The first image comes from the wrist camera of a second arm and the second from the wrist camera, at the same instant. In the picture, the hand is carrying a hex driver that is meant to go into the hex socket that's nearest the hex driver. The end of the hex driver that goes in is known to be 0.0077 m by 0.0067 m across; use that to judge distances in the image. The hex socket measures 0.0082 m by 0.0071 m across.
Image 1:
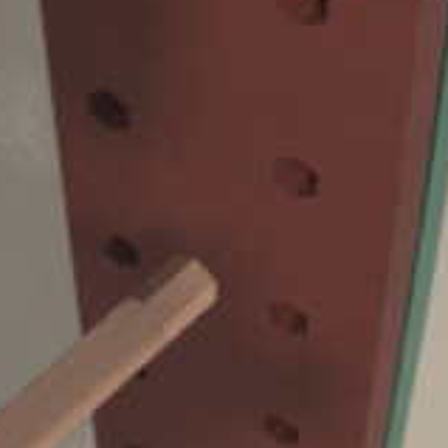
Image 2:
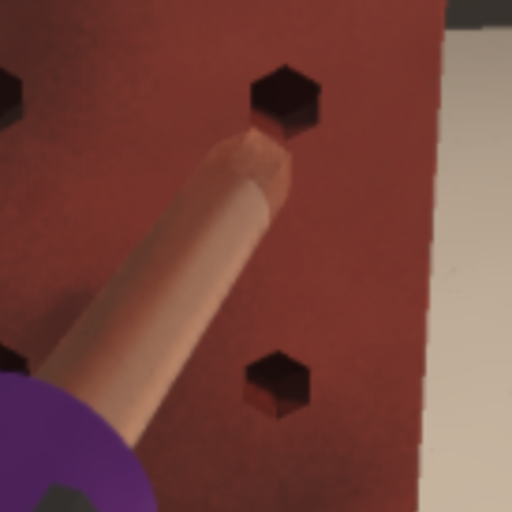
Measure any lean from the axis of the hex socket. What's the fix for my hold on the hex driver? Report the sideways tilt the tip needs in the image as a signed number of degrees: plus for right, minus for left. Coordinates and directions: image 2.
-14.6°

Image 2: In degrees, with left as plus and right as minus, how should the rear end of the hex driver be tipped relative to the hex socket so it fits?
-14.6°

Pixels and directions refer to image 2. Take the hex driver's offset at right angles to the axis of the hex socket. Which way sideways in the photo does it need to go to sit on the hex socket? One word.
right

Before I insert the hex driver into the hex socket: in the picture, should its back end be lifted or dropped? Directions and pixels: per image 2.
Lifted

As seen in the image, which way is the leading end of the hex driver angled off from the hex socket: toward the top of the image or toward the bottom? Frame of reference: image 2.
top
